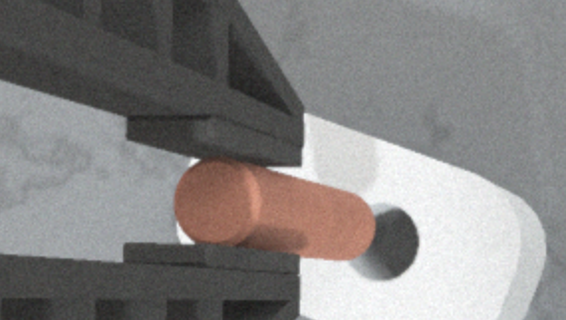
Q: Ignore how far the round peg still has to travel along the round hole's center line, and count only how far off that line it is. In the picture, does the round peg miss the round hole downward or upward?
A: It misses upward in the picture.
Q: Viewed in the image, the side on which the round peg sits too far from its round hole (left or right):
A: Left
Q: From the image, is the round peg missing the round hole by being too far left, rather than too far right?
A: Yes
